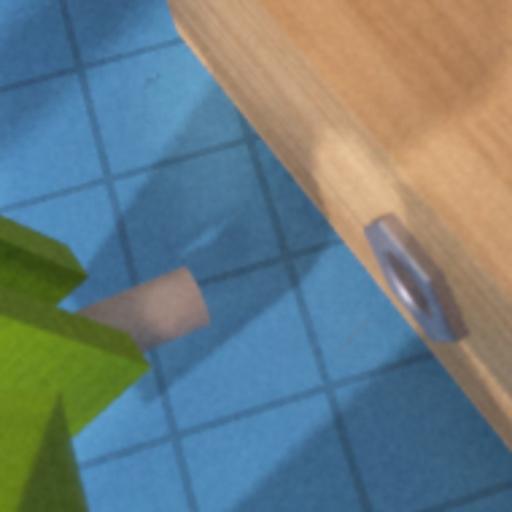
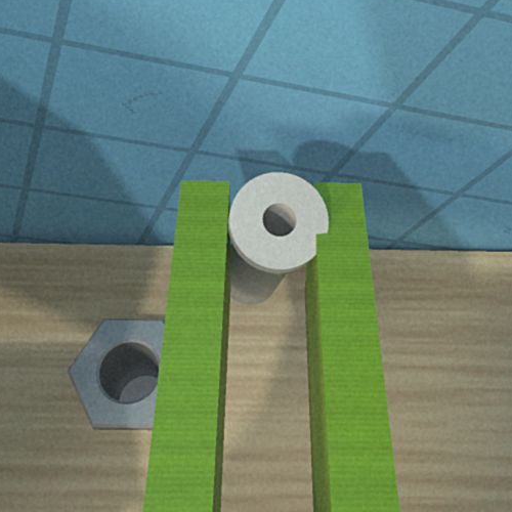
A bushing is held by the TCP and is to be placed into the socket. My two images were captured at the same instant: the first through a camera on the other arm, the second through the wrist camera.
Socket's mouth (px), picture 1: (406, 285)
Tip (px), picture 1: (196, 295)
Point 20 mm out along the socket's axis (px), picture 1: (257, 383)
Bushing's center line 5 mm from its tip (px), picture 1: (157, 312)
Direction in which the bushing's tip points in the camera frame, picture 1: [0.85, -0.40, 0.36]
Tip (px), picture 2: (250, 276)
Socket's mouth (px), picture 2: (128, 370)
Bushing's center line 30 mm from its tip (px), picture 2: (279, 220)
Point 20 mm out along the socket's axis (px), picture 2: (109, 334)
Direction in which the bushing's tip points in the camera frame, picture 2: [-0.14, 0.37, 0.92]
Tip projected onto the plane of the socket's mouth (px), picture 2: (249, 317)
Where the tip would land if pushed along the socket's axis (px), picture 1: (328, 213)
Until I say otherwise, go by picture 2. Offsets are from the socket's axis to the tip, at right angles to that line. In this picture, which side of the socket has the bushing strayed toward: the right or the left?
It has strayed toward the right.
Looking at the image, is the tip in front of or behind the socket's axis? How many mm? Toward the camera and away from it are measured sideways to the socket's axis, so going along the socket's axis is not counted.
Behind, 3.2 mm
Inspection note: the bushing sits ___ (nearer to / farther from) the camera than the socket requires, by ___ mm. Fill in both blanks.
Farther from, 3.2 mm
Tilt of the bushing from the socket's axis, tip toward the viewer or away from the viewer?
Away
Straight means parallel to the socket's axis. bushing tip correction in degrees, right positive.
3.5
